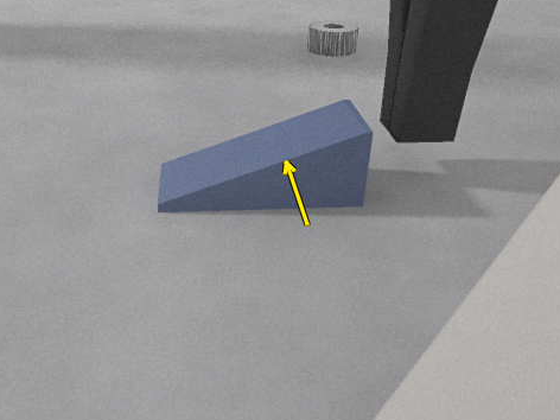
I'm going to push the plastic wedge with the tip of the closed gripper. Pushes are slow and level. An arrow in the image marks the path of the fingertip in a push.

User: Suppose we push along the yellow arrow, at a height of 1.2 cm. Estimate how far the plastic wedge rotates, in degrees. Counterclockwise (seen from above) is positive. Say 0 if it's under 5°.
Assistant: 0

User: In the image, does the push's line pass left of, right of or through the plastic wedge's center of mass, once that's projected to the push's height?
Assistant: Through it

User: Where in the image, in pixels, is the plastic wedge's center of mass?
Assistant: [283, 163]

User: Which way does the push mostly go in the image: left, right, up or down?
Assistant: up
